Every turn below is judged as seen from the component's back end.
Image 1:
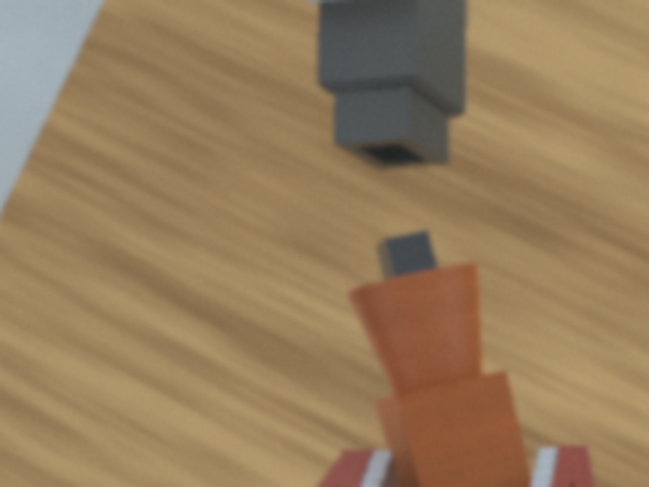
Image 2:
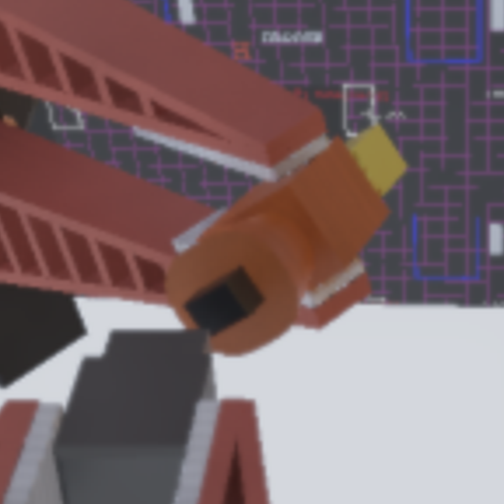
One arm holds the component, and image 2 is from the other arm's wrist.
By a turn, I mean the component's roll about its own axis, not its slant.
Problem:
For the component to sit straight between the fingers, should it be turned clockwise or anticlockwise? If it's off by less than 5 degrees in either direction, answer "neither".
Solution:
anticlockwise
